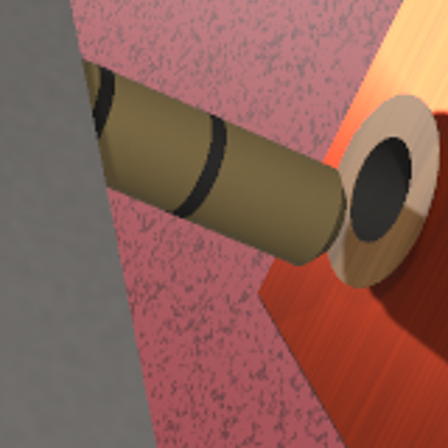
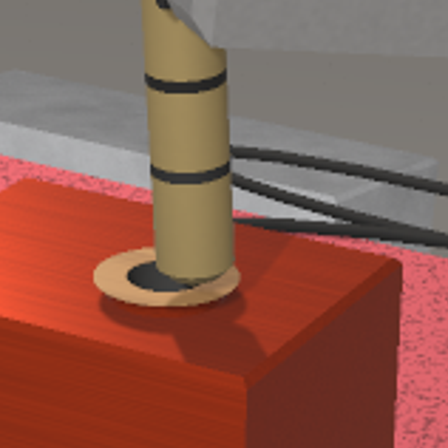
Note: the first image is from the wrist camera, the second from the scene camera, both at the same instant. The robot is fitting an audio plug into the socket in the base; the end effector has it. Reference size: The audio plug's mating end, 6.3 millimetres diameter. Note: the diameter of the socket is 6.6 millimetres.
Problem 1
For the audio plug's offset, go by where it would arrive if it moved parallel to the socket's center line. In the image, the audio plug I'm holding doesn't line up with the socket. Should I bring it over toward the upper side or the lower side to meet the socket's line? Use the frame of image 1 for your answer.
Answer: upper
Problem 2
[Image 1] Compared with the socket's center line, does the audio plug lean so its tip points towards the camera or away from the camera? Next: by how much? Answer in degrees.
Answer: Towards, 2°
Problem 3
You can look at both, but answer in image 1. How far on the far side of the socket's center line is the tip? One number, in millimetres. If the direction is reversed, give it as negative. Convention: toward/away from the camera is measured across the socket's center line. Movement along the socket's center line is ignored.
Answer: +2
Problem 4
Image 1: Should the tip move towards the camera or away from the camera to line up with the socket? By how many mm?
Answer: Towards, 2 mm
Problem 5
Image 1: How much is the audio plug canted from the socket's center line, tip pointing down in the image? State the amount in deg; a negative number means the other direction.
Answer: +3
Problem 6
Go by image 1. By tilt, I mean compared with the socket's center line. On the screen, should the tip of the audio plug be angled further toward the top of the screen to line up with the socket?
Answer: Yes
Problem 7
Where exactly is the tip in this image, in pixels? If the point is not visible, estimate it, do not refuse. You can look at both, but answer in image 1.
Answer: [326, 221]
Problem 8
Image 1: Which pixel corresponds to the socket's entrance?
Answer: [380, 189]
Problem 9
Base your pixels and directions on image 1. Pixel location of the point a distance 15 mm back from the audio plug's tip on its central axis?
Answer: [111, 129]
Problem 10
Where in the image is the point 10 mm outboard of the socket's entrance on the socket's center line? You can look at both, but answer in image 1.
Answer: [237, 136]
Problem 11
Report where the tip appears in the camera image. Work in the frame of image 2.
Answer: [195, 272]
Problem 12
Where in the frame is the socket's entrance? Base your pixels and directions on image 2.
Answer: [166, 276]
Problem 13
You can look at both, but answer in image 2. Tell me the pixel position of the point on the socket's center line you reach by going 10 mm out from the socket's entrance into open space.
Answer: [167, 161]
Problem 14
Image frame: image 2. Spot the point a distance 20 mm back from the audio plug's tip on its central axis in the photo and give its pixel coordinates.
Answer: [184, 36]
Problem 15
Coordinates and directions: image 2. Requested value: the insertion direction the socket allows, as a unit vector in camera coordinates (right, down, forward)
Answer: [0.00, 0.90, 0.44]
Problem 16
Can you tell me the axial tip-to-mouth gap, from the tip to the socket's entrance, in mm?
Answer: 2 mm
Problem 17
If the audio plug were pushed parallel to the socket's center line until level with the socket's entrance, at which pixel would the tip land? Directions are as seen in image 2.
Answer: [195, 290]
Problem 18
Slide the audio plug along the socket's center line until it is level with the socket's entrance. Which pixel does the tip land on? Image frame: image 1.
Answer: [348, 229]
